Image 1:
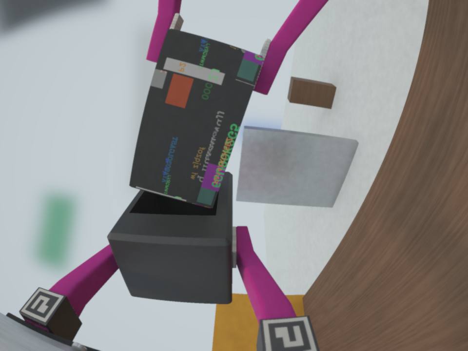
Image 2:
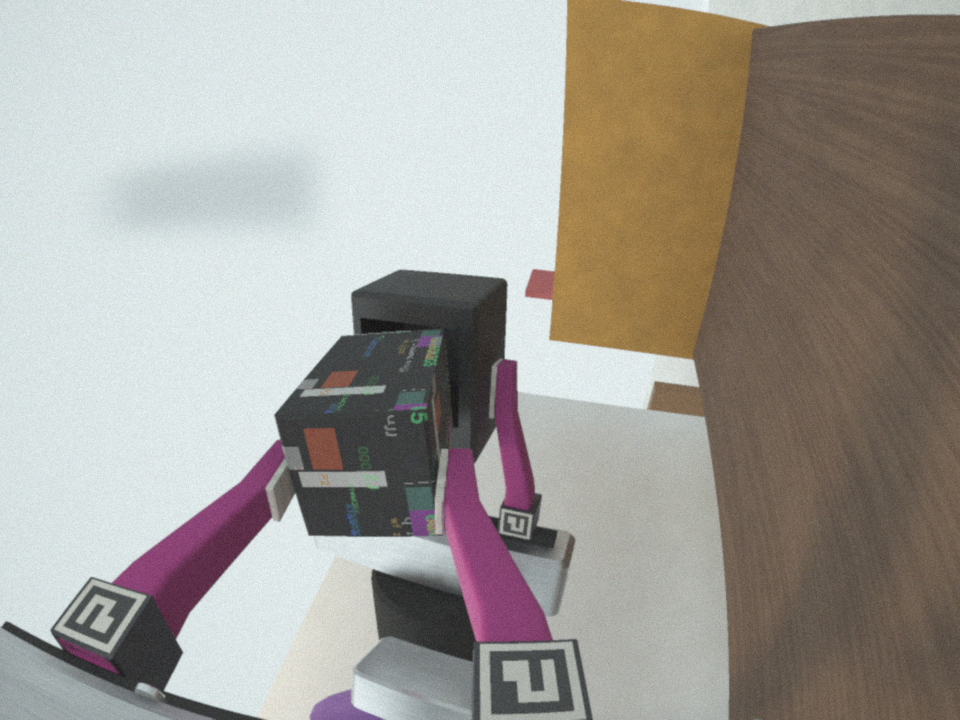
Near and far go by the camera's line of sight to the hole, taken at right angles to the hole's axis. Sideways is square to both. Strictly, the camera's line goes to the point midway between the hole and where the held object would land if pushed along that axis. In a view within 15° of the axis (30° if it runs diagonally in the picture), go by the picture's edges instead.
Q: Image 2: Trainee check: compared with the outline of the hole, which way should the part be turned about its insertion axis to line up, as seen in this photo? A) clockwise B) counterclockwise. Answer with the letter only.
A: A
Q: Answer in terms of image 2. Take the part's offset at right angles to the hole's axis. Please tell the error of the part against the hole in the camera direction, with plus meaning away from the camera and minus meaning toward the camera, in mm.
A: +1.0 mm
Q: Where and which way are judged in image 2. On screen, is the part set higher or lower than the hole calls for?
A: higher
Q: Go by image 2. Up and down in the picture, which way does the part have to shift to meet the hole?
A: Down
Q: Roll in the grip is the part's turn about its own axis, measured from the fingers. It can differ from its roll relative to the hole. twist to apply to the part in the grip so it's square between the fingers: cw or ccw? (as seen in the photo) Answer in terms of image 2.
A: cw
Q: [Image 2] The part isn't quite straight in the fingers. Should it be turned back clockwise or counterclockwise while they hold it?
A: It should be turned back clockwise, 5 degrees.
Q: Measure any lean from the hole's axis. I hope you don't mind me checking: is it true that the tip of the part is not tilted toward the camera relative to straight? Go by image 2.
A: Yes
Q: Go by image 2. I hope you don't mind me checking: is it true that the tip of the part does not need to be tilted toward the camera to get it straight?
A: No
